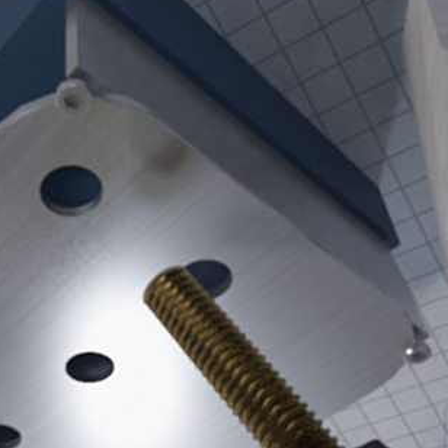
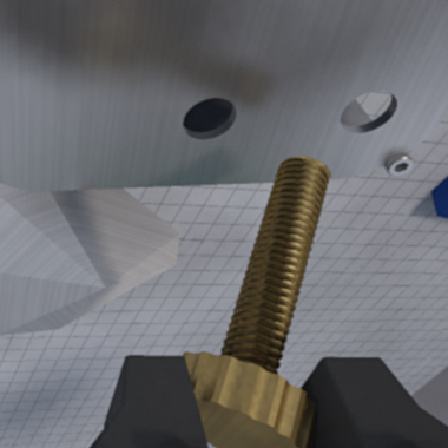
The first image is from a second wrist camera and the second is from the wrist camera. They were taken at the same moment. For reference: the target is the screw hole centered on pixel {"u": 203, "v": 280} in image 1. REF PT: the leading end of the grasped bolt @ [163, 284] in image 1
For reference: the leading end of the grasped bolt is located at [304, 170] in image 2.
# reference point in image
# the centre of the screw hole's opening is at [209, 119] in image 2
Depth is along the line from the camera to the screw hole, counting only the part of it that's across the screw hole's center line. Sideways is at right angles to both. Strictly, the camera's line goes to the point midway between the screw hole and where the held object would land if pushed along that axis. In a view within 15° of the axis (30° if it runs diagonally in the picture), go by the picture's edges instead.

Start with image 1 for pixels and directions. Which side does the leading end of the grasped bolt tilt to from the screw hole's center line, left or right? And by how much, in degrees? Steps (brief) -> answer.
Leading end at [163, 284]
30 mm back along its center line: [275, 416]
If it were straight, that would be at [182, 424]
The difference has a component of 94.3 px right
At about 6.76 px/mm, that's 94.3 / 6.76 = 13.9 mm
Its rear end leans asin(13.9 / 30) = 28° that way, so its leading end points left
=> left, 28°

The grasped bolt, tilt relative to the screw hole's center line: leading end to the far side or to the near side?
near side

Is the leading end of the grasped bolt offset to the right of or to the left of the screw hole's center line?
left

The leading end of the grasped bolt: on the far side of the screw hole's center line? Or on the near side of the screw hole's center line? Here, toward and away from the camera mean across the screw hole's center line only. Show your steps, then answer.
Image 1: leading end at [163, 284], screw hole at [203, 280]
Image 2: leading end at [304, 170], screw hole at [209, 119]
Let g be the gap along the axis, d the offset away from image 1's camera, and s the offset to the right in image 1
s ≈ -7.4 mm
In image 1 it looks -0.6 mm out along the axis: 0.69 g + 0.72 d + 0.02 s = -0.6
In image 2 it looks 17.6 mm out along the axis: 0.66 g - 0.69 d + 0.3 s = 17.6
Solving: g = 14.7 mm, d = -14.7 mm
=> near side
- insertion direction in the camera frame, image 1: [0.01, -0.68, 0.73]
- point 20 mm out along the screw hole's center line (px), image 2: [236, 179]
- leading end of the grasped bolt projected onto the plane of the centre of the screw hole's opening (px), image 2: [279, 127]
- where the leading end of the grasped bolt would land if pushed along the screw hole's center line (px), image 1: [156, 231]

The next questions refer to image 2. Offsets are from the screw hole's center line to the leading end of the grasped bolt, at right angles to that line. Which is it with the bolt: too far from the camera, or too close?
Too far from the camera, 11.3 mm.

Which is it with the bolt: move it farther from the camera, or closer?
Move it closer to the camera, 11.3 mm.

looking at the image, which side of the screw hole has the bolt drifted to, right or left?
right

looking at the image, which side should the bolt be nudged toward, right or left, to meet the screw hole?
left
